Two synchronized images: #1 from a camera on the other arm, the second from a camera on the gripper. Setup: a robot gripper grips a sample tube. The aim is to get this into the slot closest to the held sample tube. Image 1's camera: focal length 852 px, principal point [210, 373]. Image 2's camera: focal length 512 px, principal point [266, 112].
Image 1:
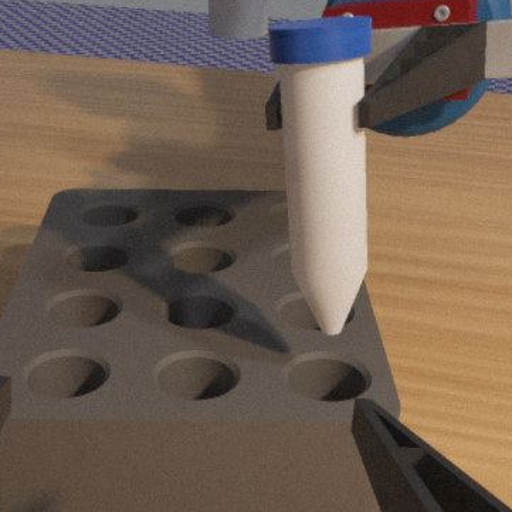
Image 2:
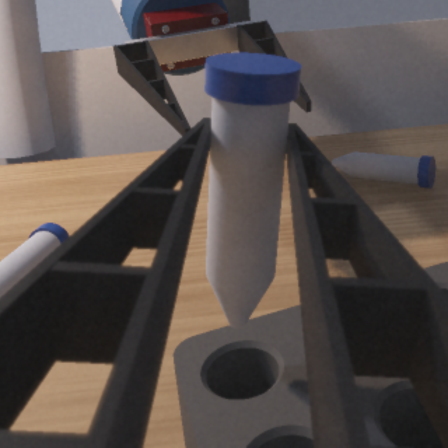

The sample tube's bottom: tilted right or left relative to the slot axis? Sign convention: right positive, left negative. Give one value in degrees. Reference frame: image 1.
+7
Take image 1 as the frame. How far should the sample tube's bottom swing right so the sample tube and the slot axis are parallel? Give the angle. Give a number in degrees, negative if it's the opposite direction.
-7
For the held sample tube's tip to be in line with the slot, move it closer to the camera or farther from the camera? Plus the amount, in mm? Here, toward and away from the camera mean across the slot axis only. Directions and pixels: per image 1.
Farther, 0.6 mm
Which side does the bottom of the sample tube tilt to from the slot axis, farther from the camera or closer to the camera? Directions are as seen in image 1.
Closer
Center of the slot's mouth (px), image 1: [327, 375]
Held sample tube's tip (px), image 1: [331, 331]
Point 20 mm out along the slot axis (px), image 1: [332, 319]
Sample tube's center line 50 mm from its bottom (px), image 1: [324, 162]
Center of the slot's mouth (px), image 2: [242, 367]
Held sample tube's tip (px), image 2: [237, 322]
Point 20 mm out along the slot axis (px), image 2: [236, 313]
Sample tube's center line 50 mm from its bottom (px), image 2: [246, 180]
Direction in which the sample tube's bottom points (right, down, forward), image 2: [-0.07, 0.95, 0.31]
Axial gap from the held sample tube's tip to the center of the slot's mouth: 16.3 mm
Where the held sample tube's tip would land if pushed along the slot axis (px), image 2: [241, 366]
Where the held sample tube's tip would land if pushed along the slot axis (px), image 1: [327, 376]
